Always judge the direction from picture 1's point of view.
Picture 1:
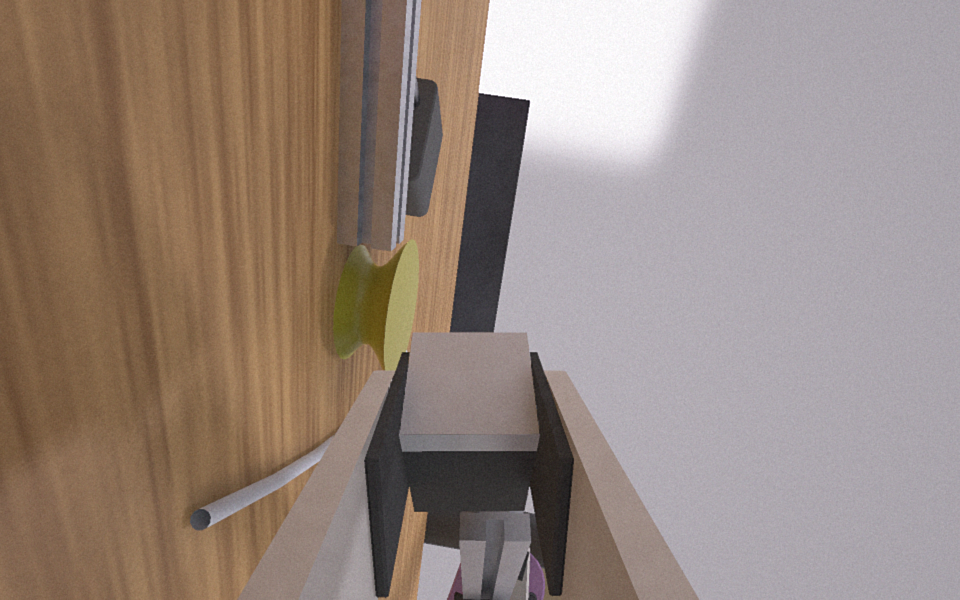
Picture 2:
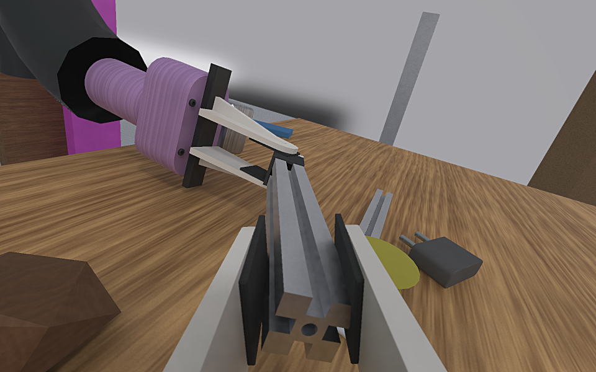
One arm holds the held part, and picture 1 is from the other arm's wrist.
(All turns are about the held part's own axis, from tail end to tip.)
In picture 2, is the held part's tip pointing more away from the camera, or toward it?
away

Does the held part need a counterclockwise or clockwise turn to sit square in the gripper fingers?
clockwise
